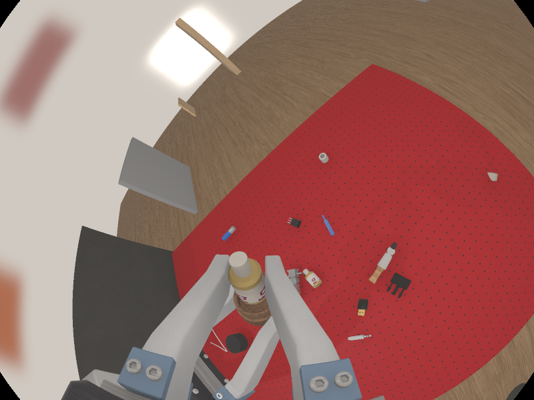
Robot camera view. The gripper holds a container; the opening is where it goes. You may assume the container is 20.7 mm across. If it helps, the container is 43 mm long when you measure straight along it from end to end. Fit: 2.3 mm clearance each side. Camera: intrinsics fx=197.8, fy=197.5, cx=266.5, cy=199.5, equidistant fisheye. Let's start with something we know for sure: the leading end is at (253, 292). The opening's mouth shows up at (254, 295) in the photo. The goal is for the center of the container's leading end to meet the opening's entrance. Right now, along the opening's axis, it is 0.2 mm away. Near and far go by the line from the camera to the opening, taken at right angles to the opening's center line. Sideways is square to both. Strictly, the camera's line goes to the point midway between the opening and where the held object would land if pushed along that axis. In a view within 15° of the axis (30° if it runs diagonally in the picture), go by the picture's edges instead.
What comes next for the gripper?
Shift the container 2.3 mm toward the camera. Then guide it straight in.
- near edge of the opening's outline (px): (261, 309)
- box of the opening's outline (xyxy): [237, 279, 272, 311]
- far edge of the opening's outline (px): (247, 281)
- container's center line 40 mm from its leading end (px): (239, 261)
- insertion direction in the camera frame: [0.14, 0.77, 0.62]
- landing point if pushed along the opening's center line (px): (253, 292)
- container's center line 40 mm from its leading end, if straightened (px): (239, 261)
